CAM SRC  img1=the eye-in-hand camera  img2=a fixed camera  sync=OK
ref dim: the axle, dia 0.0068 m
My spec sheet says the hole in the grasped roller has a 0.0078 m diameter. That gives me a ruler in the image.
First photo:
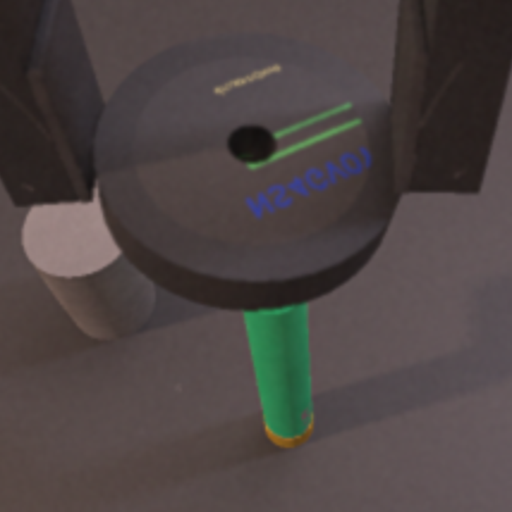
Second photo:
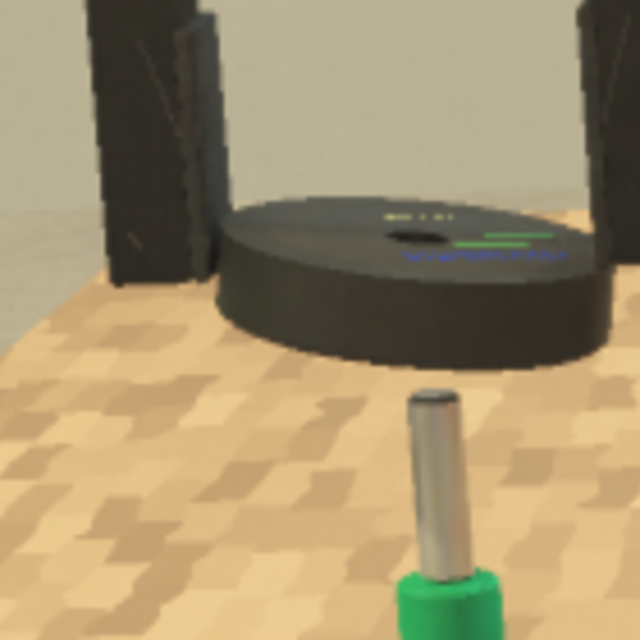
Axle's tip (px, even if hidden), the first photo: (264, 218)
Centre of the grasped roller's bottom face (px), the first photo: (247, 182)
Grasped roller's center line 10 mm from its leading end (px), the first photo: (251, 147)
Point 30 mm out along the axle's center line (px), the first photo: (251, 107)
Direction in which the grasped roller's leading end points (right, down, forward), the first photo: [-0.15, 0.27, 0.95]
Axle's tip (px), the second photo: (433, 392)
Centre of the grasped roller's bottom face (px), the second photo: (411, 323)
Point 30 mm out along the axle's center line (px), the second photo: (415, 151)
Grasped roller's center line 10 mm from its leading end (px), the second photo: (417, 244)
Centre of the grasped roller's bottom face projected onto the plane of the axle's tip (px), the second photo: (416, 389)
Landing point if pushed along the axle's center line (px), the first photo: (250, 210)

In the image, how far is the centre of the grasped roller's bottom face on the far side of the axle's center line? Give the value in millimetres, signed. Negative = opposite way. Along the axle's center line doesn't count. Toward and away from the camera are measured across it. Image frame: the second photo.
+2

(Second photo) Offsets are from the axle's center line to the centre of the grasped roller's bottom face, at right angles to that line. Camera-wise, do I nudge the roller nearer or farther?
nearer

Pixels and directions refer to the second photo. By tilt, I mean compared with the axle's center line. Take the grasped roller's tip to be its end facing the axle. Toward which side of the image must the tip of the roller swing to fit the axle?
Right

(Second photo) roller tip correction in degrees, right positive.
8

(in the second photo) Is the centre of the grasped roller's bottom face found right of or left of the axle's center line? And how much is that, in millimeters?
2 mm left

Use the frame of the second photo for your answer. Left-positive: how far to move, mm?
-2 mm

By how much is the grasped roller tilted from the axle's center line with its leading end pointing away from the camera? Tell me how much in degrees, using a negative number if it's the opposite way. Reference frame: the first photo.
+2
